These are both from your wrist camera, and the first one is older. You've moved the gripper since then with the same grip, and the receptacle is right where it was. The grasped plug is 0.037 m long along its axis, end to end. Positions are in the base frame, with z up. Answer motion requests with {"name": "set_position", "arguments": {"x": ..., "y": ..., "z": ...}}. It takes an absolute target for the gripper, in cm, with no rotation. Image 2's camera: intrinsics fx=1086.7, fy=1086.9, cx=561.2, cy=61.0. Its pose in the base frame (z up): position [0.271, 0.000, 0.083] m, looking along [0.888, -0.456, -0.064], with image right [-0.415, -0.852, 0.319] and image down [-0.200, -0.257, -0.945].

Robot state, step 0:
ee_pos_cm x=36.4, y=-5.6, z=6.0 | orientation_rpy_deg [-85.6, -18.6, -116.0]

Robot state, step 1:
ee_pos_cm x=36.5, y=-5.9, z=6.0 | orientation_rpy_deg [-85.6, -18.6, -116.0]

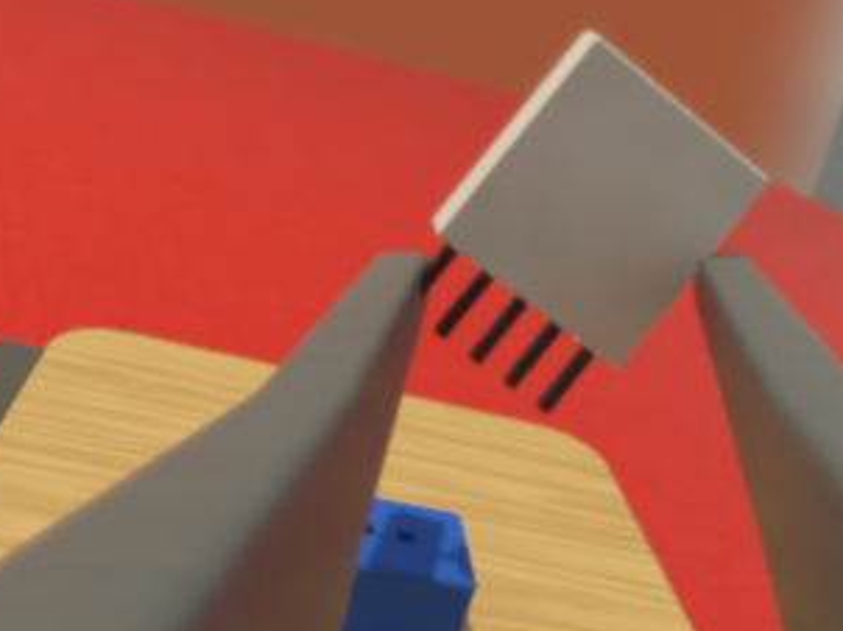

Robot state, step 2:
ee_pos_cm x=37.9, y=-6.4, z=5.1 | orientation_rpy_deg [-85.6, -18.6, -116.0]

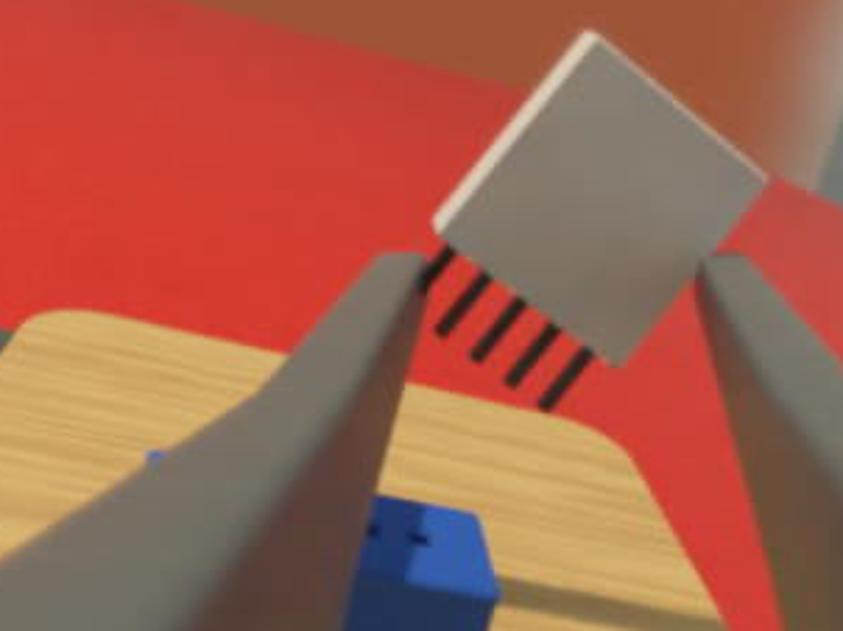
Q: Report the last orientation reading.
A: [-85.6, -18.6, -116.0]
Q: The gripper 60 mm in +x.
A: {"name": "set_position", "arguments": {"x": 43.9, "y": -6.4, "z": 5.1}}
